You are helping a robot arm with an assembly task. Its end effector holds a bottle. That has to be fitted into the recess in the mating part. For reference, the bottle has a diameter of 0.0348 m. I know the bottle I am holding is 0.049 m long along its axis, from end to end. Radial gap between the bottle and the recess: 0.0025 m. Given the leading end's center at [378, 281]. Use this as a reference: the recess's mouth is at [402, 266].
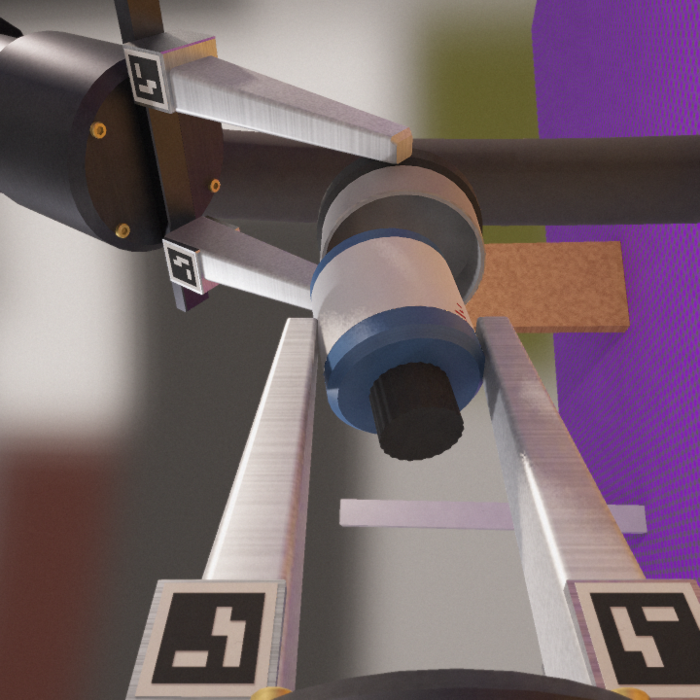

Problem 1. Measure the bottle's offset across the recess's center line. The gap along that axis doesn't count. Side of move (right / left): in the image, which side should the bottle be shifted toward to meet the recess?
Right

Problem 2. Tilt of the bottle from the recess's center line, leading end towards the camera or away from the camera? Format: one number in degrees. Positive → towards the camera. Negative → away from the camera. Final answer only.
+8

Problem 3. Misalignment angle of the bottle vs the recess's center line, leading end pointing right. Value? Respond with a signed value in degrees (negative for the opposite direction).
-8

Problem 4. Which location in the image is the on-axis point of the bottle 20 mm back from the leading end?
[393, 336]

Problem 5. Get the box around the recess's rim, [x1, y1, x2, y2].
[325, 195, 480, 329]

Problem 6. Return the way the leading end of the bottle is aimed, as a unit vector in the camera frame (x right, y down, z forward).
[-0.15, -0.70, 0.70]

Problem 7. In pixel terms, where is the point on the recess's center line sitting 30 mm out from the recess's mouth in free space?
[409, 337]

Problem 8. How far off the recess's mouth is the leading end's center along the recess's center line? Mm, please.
5.9 mm

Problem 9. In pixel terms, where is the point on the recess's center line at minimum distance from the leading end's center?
[403, 279]

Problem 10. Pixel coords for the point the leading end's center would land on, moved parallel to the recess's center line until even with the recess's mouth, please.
[377, 269]
